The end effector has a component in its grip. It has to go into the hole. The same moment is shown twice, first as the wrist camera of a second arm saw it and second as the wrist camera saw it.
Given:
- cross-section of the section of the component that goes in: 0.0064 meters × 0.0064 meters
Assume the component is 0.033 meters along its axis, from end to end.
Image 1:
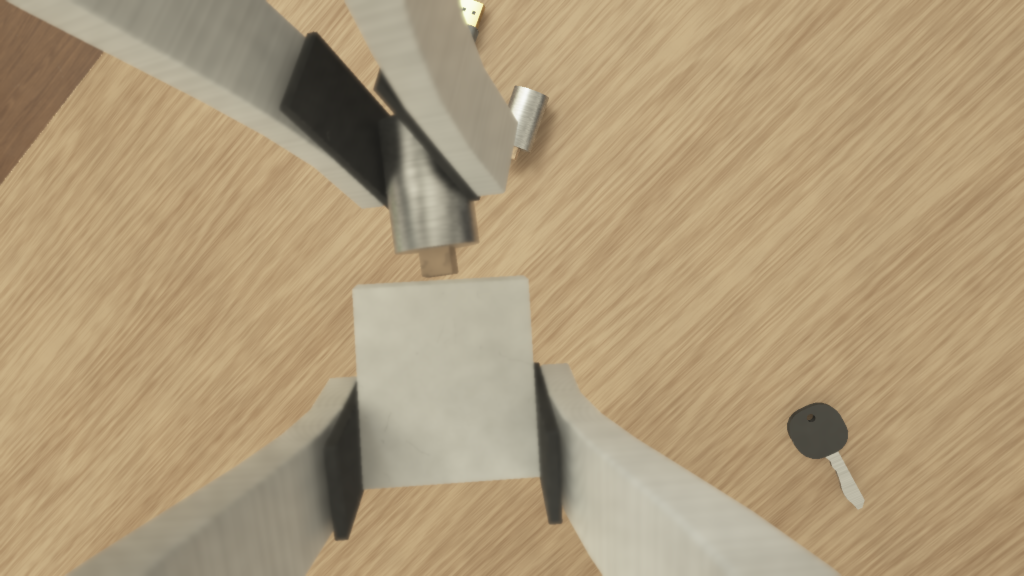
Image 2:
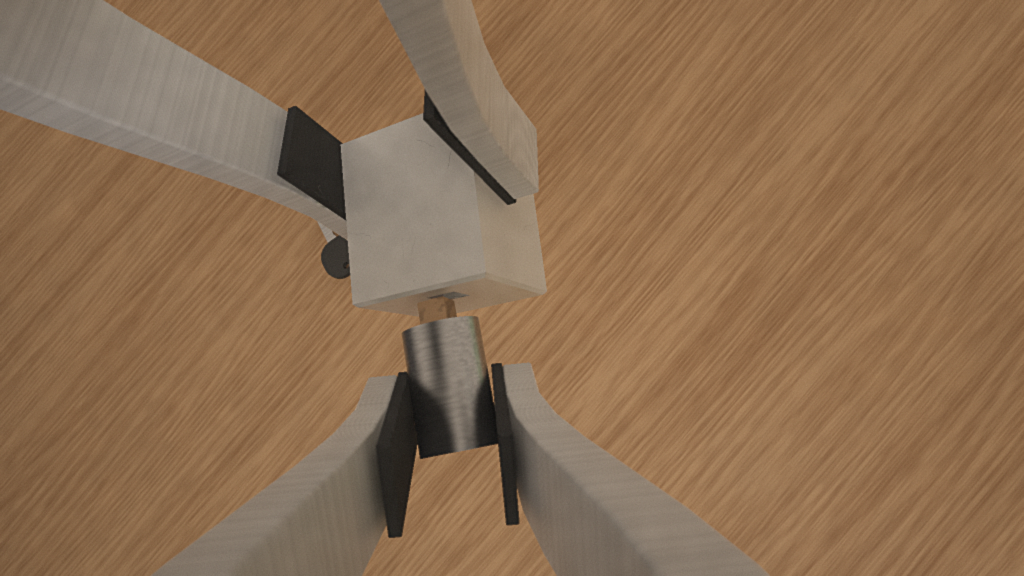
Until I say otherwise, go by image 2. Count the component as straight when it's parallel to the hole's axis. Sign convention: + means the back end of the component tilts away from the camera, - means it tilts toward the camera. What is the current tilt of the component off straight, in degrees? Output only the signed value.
-3
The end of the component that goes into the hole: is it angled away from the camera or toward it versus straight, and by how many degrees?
Away from the camera, 3°
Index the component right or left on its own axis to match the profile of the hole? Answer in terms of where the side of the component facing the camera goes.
Left
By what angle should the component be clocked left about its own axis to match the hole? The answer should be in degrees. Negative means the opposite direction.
10
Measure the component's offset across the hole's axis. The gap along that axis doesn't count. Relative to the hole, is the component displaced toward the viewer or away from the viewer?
Toward the viewer
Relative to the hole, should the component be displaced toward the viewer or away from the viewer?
Away from the viewer
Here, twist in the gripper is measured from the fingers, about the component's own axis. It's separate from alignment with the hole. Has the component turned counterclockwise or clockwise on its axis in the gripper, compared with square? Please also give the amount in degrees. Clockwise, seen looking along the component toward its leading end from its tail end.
19° counterclockwise
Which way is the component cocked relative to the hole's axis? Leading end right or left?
Left
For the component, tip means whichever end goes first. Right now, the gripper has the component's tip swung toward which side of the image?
Left
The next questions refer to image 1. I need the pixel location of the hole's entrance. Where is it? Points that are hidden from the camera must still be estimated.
(434, 282)
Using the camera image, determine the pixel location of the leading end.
(440, 275)
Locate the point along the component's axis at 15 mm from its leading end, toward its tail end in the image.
(431, 204)
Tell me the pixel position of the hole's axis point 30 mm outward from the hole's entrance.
(426, 142)
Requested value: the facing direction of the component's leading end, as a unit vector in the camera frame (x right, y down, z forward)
[0.13, 0.99, -0.01]
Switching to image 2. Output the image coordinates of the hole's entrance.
(448, 296)
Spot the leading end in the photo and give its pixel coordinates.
(435, 301)
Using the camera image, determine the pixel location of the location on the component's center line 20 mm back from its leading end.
(450, 389)
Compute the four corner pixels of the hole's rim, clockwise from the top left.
(428, 297), (453, 291), (468, 295), (444, 301)
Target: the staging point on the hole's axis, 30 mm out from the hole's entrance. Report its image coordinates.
(462, 430)
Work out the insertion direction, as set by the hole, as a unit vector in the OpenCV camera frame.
[-0.12, -0.97, 0.20]
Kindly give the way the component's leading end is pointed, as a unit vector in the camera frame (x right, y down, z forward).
[-0.19, -0.95, 0.24]
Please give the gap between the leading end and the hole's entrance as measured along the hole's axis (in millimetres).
1.2
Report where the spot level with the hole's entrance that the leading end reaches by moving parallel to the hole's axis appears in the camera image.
(435, 296)
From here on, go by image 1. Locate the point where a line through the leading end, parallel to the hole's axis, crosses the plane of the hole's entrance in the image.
(441, 281)
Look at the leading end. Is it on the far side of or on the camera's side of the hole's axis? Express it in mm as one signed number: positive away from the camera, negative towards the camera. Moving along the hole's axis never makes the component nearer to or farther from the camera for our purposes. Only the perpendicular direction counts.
-3.2
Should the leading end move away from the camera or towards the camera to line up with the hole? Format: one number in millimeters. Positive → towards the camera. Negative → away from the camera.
-3.2
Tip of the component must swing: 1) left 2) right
1
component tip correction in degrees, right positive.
-4
